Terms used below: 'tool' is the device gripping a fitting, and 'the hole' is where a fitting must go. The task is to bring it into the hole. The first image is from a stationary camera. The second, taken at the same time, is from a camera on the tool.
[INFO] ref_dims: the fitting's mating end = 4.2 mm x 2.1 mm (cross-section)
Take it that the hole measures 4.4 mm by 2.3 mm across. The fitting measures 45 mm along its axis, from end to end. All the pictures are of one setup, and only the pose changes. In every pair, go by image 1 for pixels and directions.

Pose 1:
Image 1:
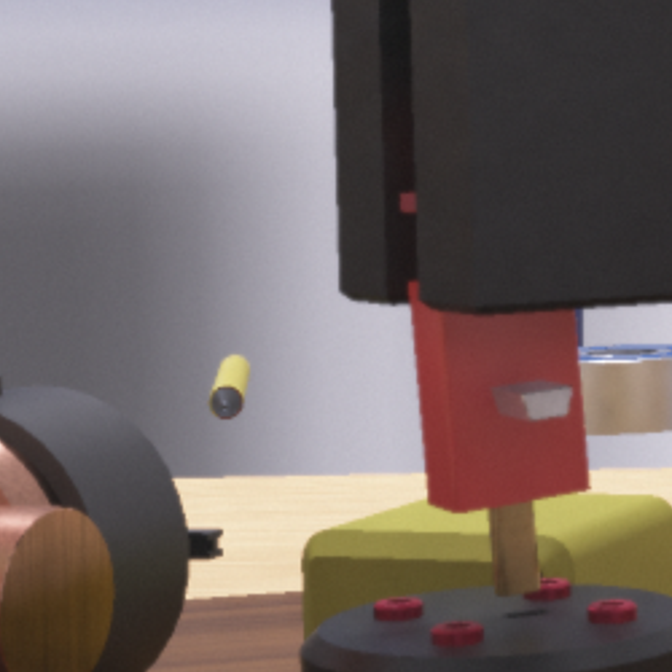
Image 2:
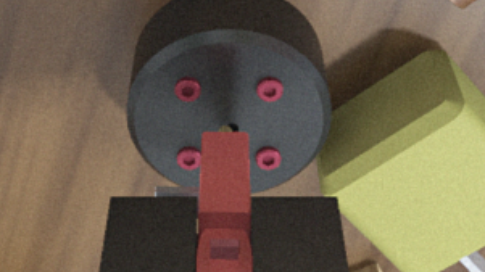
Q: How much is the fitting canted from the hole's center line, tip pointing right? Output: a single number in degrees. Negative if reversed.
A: 3.4
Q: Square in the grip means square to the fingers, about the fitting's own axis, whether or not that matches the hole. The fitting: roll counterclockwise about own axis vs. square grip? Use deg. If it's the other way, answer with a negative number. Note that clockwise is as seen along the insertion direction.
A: -1.0
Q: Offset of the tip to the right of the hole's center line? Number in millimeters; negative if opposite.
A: -1
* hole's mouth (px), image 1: [527, 613]

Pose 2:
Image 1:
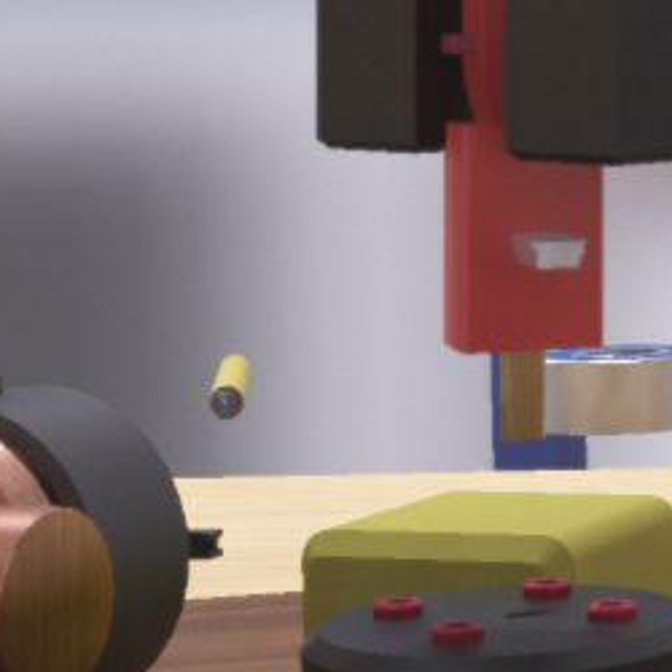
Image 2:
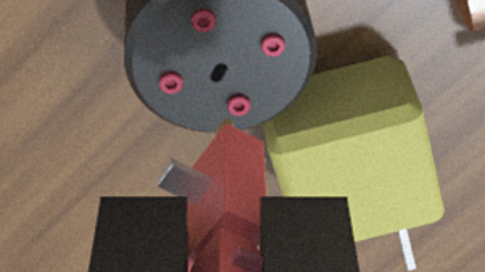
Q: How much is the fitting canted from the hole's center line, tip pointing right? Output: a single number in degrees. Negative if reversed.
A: -1.7
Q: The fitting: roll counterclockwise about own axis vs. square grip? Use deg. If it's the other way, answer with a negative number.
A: -31.8
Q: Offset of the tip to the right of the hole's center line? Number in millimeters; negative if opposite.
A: 0
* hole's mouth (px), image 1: [527, 613]
